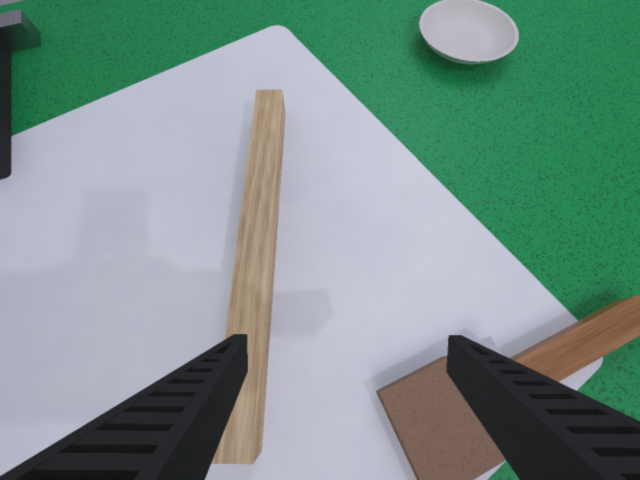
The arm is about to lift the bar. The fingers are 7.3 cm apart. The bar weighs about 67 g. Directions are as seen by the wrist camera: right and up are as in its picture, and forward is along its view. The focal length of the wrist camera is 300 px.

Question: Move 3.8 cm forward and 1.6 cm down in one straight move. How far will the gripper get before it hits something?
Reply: All the way

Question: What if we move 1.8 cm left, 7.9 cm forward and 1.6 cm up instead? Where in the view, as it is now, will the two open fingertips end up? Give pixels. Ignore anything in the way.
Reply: (249, 279) and (365, 280)

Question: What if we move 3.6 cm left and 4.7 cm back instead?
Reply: (21, 437) and (371, 439)

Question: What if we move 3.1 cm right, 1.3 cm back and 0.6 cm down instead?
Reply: (334, 385) and (560, 386)

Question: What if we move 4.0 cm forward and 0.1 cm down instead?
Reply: (267, 323) and (413, 324)

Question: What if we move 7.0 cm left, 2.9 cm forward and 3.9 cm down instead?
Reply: (110, 412) and (268, 413)

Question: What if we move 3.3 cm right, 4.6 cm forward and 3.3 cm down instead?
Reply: (333, 383) and (473, 384)

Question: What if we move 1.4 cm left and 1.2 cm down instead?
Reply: (209, 385) and (409, 386)
